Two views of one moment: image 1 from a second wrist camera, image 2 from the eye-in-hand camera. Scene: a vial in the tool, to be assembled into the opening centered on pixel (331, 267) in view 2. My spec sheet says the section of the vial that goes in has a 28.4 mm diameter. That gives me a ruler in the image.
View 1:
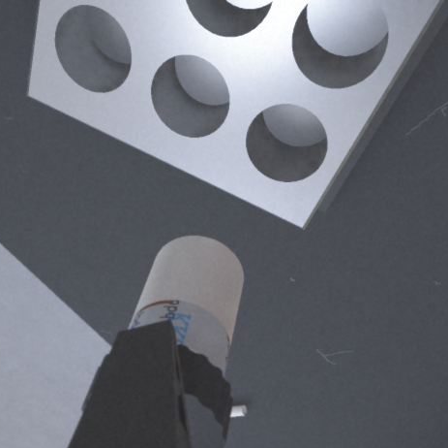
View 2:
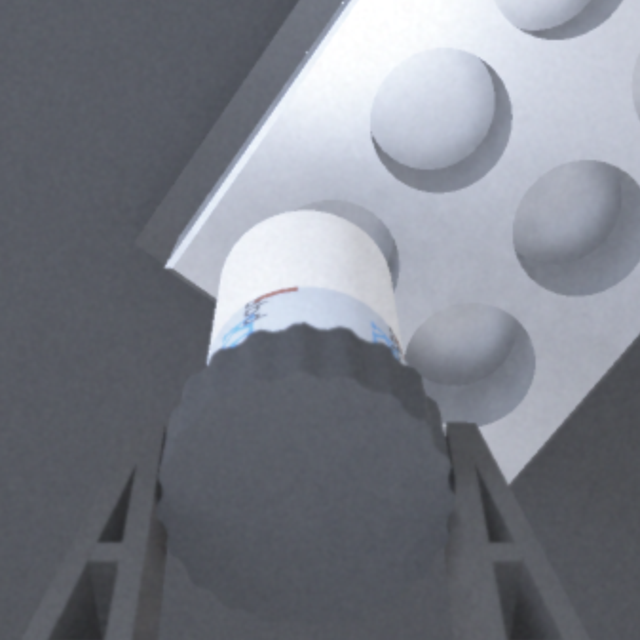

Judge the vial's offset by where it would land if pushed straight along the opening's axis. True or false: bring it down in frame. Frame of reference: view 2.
True

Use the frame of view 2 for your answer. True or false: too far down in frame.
False

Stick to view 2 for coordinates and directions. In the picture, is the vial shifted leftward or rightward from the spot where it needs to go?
It's shifted leftward.

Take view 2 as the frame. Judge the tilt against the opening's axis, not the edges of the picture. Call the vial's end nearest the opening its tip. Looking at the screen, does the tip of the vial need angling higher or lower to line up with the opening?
Lower

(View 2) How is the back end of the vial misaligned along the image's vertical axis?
Tilted down

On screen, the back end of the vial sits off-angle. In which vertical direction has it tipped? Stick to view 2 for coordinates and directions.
Down
